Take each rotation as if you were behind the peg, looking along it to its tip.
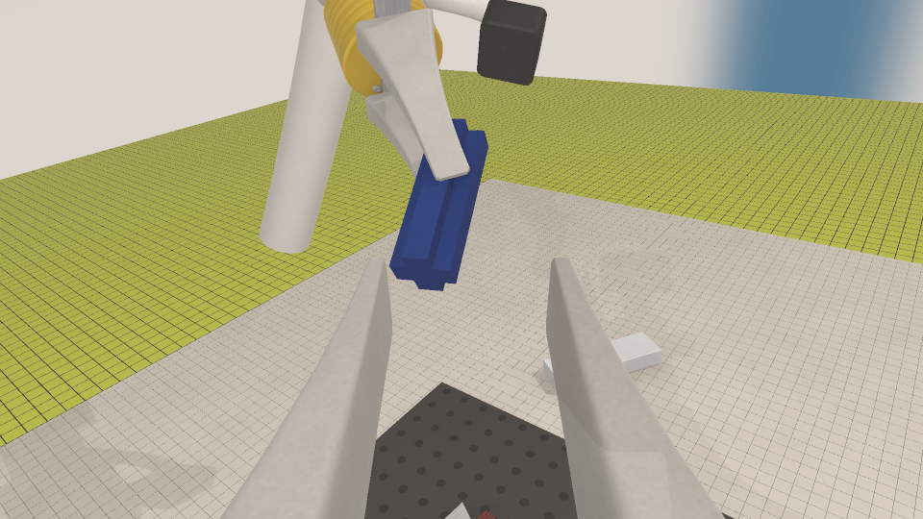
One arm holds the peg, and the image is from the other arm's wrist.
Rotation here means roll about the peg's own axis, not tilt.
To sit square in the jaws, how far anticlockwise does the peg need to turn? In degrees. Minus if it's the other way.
+15
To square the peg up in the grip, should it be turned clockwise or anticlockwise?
Anticlockwise
